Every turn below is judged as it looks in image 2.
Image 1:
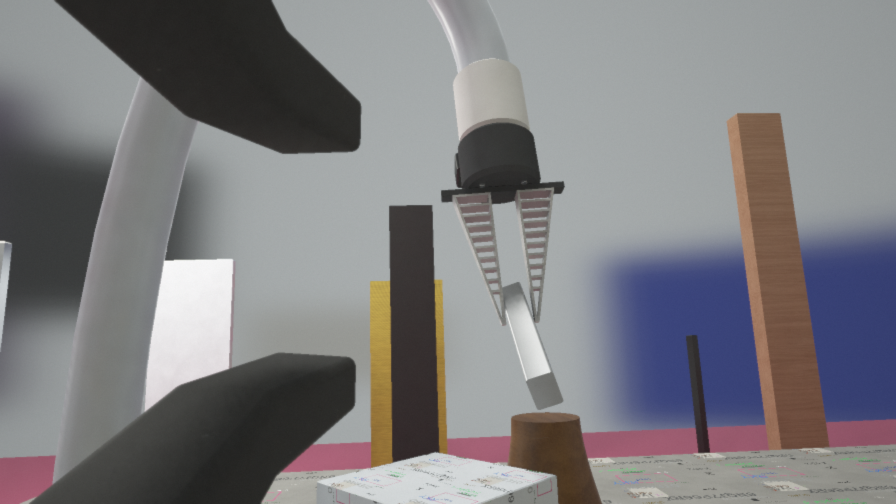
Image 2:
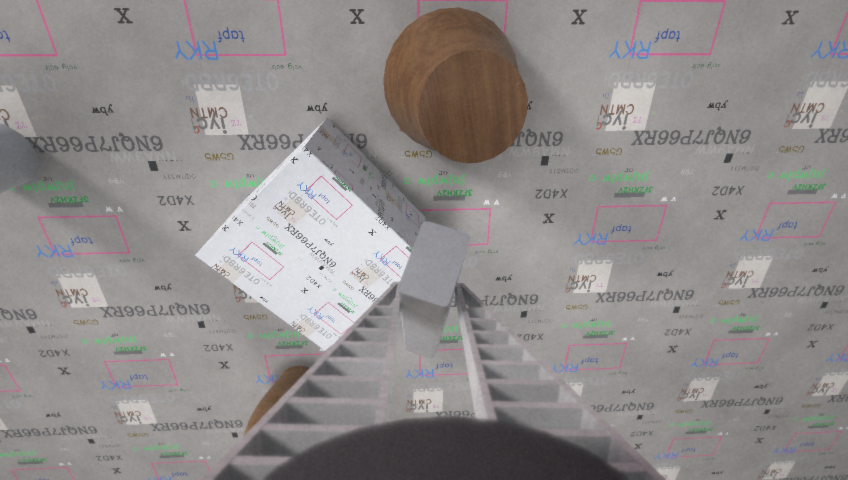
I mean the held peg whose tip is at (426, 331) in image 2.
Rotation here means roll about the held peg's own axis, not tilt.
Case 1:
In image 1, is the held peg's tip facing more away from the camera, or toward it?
toward
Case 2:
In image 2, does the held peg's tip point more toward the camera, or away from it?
away
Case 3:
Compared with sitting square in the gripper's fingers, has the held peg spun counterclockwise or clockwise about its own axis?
clockwise
